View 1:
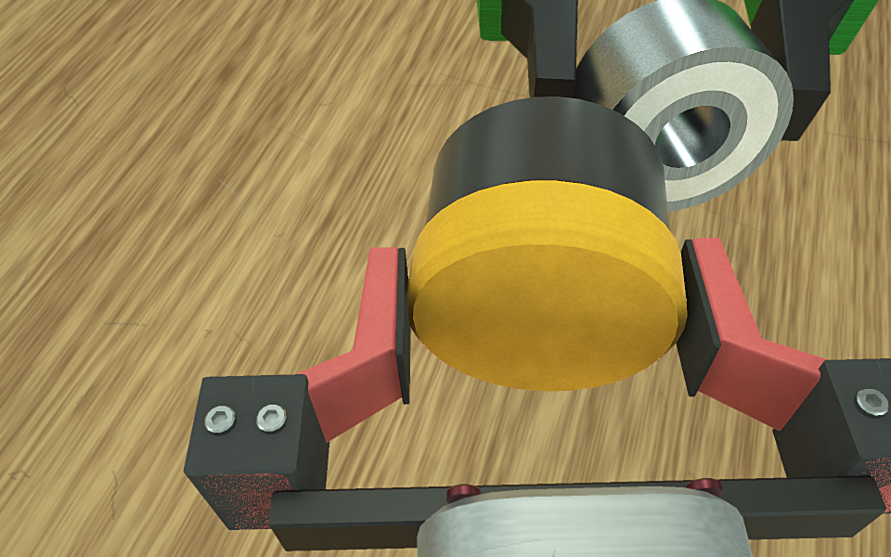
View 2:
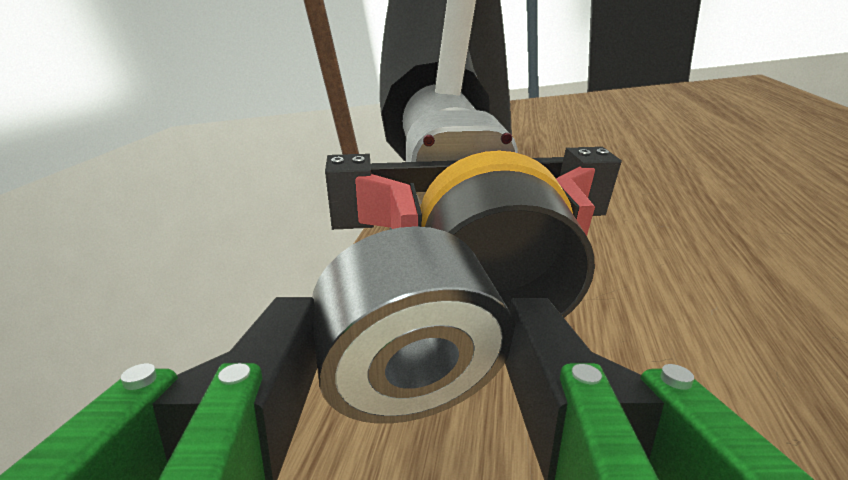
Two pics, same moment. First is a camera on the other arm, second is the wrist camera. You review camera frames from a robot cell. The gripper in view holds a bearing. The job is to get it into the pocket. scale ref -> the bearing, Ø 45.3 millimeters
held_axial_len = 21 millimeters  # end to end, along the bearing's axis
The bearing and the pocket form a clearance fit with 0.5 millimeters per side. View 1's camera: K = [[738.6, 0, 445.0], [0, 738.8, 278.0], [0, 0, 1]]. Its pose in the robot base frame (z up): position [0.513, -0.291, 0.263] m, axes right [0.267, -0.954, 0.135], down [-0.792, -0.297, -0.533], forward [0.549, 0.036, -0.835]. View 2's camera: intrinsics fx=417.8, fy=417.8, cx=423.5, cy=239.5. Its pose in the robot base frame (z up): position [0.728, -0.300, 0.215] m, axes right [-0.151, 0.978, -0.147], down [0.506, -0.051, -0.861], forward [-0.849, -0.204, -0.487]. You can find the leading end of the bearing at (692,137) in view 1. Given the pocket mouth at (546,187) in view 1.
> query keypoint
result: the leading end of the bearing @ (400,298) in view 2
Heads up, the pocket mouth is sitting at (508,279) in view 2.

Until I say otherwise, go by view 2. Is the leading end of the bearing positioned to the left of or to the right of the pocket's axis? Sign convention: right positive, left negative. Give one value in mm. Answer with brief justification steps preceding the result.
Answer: Leading end at (400,298), pocket at (508,279)
Gap along the axis ≈ 13.7 mm
Pushed straight in, it lands at (401,267)
Its miss has a component of 104.8 px left
Scale that way ≈ 3.41 px/mm
Offset = 104.8 / 3.41 = 30.7 mm
Answer: -30.7
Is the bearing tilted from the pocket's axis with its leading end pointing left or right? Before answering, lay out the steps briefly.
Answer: Leading end at (400,298)
20 mm back along its center line: (420,359)
If it were straight, that would be at (397,357)
The difference has a component of 22.2 px right
At about 4.43 px/mm, that's 22.2 / 4.43 = 5.0 mm
Its rear end leans asin(5.0 / 20) = 14° that way, so its leading end points left
Answer: Left
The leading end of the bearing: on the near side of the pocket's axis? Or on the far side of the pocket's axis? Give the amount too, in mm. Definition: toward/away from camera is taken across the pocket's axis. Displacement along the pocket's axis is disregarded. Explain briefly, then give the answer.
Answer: View 2: leading end at (400,298), pocket at (508,279)
View 1: leading end at (692,137), pocket at (546,187)
Let g be the gap along the axis, d the offset away from view 2's camera, and s the offset to the right in view 2
s ≈ -30.7 mm
In view 2 it looks -2.8 mm out along the axis: 0.64 g + 0.75 d + 0.14 s = -2.8
In view 1 it looks 11.4 mm out along the axis: 0.72 g - 0.68 d + 0.16 s = 11.4
Solving: g = 13.6 mm, d = -9.6 mm
Answer: Near side, 9.6 mm
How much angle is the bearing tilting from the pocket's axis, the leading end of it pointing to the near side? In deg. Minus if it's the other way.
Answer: 7
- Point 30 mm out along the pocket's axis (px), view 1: (548,99)
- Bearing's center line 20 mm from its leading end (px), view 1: (660,86)
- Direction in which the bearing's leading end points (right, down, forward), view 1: [0.16, 0.74, -0.65]
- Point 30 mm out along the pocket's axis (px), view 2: (532,358)
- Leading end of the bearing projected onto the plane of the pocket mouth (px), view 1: (698,181)
